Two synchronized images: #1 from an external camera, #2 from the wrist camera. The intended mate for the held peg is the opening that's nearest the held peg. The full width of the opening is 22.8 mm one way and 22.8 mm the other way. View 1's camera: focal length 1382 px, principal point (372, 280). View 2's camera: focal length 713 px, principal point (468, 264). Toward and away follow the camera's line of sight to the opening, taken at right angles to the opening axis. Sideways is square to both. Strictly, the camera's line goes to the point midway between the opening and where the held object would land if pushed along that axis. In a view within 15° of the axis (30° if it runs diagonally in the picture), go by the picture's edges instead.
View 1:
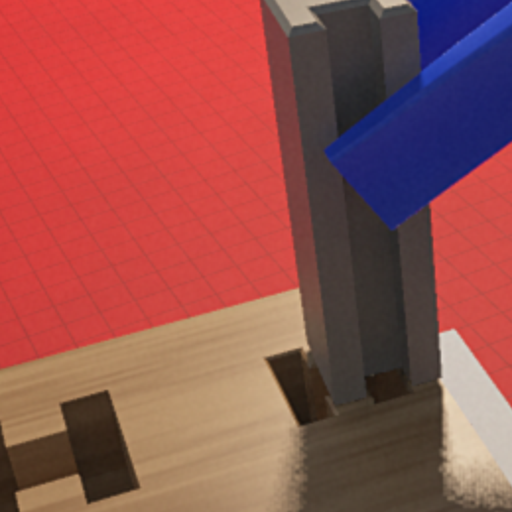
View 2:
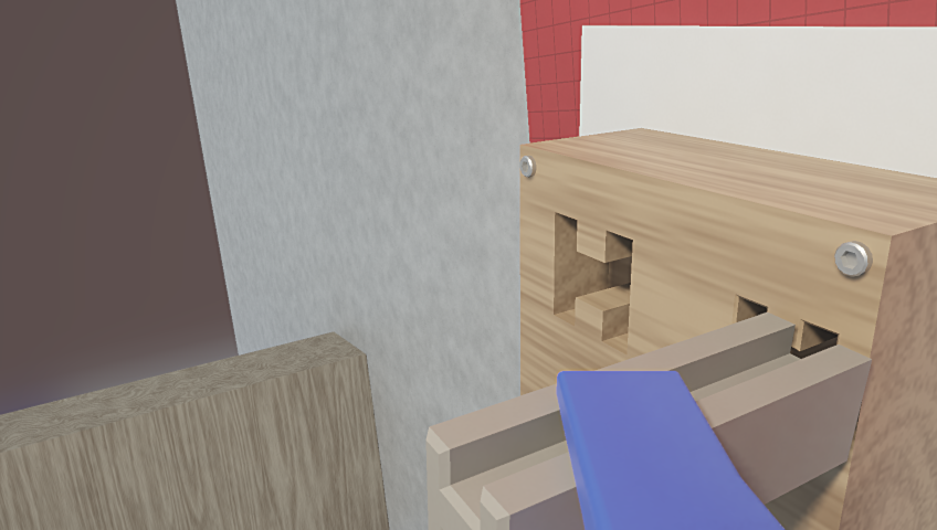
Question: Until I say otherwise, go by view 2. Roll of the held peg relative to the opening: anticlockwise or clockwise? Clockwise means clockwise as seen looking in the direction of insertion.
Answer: clockwise
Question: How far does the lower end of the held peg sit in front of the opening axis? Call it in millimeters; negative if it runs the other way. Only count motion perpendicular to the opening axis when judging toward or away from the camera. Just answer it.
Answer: 5.7
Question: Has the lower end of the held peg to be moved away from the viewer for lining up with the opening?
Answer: yes
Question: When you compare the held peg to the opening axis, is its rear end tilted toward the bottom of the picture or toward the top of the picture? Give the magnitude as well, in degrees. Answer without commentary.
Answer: 0°
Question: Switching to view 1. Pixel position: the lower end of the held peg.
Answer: (373, 364)
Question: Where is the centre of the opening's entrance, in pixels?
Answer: (337, 374)
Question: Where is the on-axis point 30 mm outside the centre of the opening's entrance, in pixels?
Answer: (321, 249)
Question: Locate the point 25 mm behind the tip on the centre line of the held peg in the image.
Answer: (362, 261)
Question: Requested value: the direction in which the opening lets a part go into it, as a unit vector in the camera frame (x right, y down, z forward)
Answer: [0.08, 0.82, 0.56]
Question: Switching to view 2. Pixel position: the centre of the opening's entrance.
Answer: (776, 366)
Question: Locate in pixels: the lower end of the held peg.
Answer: (810, 382)
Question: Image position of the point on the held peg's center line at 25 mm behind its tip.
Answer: (721, 420)
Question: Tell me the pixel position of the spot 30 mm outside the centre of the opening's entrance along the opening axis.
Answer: (670, 408)
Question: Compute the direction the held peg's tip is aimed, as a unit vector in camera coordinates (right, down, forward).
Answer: [0.86, -0.19, 0.47]
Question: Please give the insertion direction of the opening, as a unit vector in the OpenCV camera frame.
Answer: [0.86, -0.19, 0.47]
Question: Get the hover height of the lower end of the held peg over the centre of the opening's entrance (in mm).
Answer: 0.2
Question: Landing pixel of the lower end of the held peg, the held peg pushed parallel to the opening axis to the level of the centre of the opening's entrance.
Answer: (810, 382)
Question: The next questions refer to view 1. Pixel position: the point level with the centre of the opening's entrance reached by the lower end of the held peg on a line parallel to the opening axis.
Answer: (373, 364)
